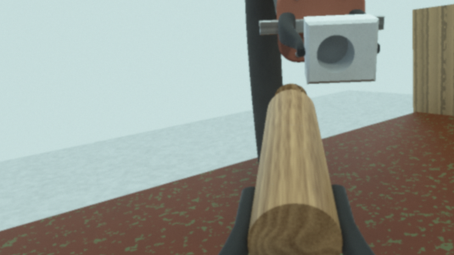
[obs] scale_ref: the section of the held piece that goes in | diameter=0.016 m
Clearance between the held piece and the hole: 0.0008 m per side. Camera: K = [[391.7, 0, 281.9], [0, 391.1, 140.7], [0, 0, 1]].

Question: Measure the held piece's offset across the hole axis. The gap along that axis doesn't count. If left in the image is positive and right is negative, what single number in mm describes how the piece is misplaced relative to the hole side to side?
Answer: +21 mm
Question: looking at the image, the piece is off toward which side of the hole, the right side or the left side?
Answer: the left side
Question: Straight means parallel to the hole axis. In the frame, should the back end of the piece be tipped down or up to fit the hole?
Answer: down
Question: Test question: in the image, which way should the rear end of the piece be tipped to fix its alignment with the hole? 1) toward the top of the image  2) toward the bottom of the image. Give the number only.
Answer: 2
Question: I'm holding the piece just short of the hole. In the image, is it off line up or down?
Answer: down
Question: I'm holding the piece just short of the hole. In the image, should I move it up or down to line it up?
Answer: up
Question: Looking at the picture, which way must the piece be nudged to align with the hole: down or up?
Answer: Up
